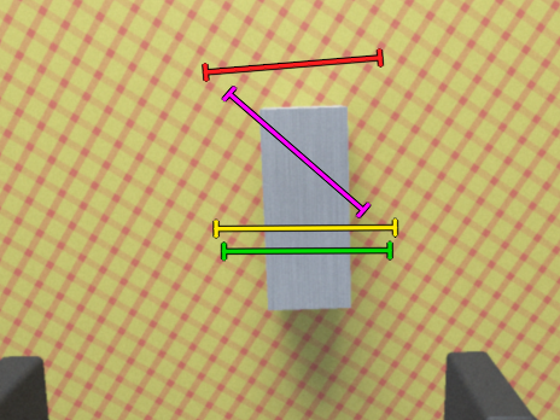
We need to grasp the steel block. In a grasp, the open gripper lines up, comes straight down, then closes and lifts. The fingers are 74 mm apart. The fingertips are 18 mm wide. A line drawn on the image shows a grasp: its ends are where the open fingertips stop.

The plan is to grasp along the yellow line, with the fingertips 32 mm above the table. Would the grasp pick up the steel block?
Yes.
